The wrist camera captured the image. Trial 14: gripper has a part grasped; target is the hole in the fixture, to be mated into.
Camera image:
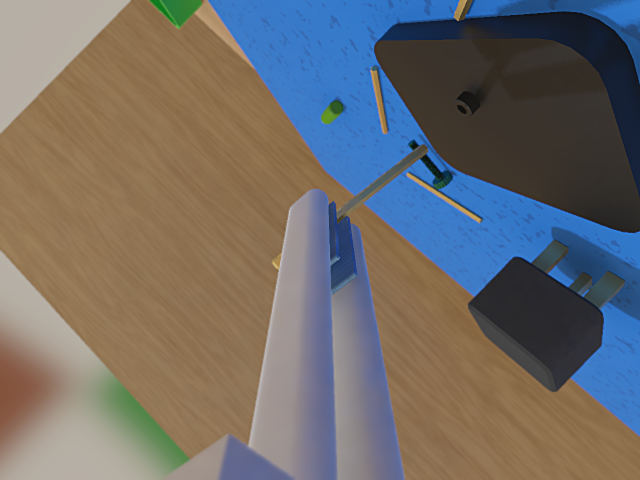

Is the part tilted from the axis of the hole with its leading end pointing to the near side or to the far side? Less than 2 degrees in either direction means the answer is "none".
Far side
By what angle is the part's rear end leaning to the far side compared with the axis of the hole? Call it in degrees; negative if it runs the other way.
-16
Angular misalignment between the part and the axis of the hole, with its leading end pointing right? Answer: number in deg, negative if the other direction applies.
7
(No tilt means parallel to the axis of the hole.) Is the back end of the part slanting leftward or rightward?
It slants leftward.
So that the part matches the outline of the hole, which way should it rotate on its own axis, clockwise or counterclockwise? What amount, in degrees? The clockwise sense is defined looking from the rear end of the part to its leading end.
Unclear from this view: probably between 28 degrees clockwise and 16 degrees counterclockwise. I'd look again from closer, or from another side.
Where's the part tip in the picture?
[425, 147]
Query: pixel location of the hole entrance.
[461, 109]
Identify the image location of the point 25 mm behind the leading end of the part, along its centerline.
[361, 197]
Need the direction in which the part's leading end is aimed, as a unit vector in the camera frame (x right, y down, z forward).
[0.76, -0.60, 0.27]
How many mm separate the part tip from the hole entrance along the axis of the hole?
14.9 mm
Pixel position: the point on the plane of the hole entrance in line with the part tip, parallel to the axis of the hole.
[461, 110]
